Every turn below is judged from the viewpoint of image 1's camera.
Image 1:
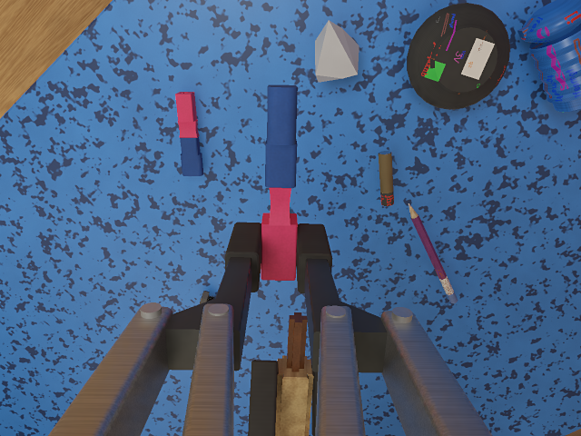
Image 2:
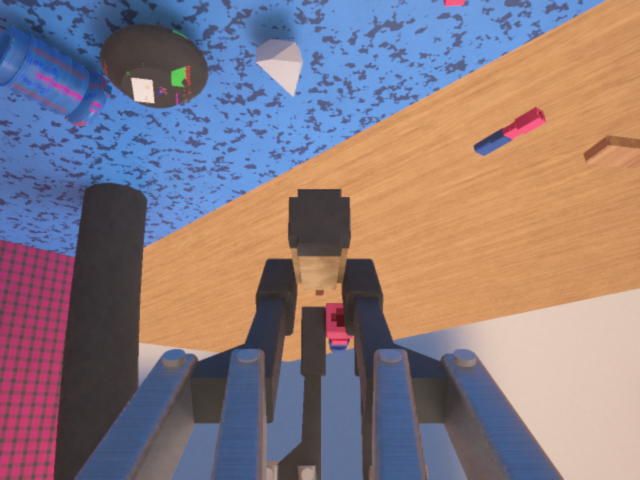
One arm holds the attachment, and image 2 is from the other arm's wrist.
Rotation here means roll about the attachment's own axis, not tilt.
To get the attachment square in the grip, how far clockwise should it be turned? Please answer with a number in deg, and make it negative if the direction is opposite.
0
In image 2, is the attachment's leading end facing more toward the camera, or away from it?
Toward
